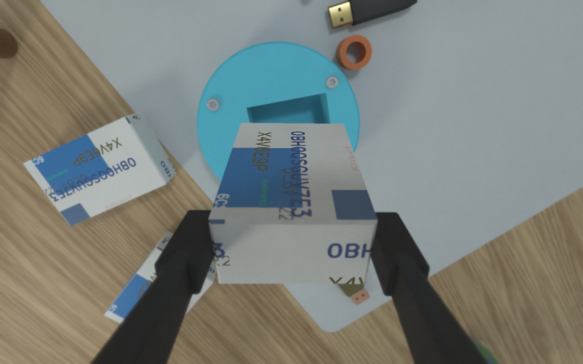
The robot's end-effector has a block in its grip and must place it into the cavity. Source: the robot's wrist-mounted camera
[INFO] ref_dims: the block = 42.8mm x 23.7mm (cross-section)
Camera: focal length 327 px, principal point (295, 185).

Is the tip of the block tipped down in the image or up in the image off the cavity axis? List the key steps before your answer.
Tip at (292, 148)
50 mm back along its center line: (292, 219)
If it were straight, that would be at (303, 185)
The difference has a component of 35.4 px down in the image
At about 3.05 px/mm, that's 35.4 / 3.05 = 11.6 mm
Its back end leans asin(11.6 / 50) = 13° that way, so its tip points up in the image
So: up

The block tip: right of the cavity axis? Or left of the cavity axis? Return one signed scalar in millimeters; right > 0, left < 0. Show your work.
Tip at (292, 148), cavity at (290, 122)
Gap along the axis ≈ 39.4 mm
Pushed straight in, it lands at (287, 132)
Its miss has a component of 2.8 px left
Scale that way ≈ 1.82 px/mm
Offset = 2.8 / 1.82 = 1.5 mm
So: -1.5

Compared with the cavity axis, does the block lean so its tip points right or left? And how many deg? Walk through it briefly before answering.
Tip at (292, 148)
50 mm back along its center line: (292, 219)
If it were straight, that would be at (303, 185)
The difference has a component of 10.0 px left
At about 3.29 px/mm, that's 10.0 / 3.29 = 3.0 mm
Its back end leans asin(3.0 / 50) = 3° that way, so its tip points right
So: right, 3°

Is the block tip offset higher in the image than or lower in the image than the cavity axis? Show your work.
Tip at (292, 148), cavity at (290, 122)
Gap along the axis ≈ 39.4 mm
Pushed straight in, it lands at (287, 132)
Its miss has a component of 9.5 px down in the image
Scale that way ≈ 1.82 px/mm
Offset = 9.5 / 1.82 = 5.2 mm
So: lower

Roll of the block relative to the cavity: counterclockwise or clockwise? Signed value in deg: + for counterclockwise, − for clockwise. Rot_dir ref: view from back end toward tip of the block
-10

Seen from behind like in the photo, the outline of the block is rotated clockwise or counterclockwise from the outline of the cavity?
clockwise

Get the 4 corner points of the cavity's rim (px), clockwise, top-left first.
(246, 107), (326, 92), (332, 136), (256, 151)
